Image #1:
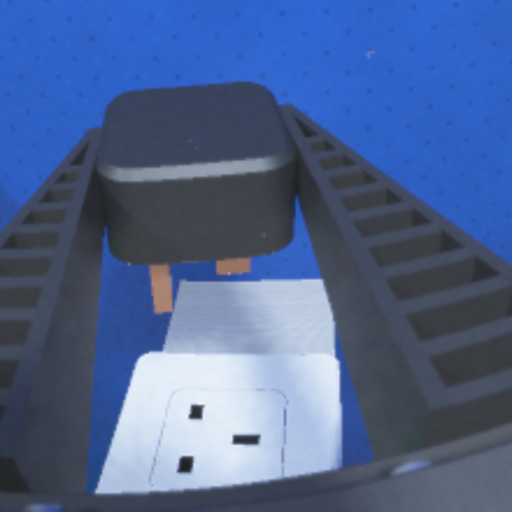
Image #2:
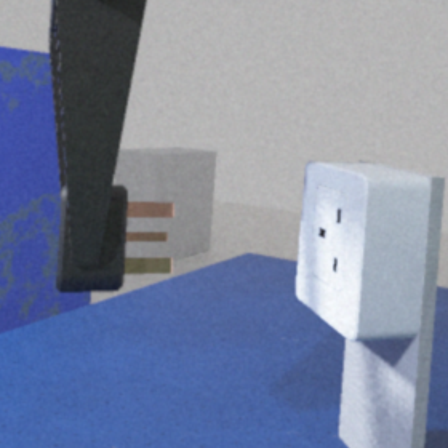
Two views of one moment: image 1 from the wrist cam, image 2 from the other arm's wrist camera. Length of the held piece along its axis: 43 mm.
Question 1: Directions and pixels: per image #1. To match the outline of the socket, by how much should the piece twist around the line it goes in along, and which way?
Clockwise, 11°.
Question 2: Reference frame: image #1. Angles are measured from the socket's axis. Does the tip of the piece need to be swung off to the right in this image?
Yes.
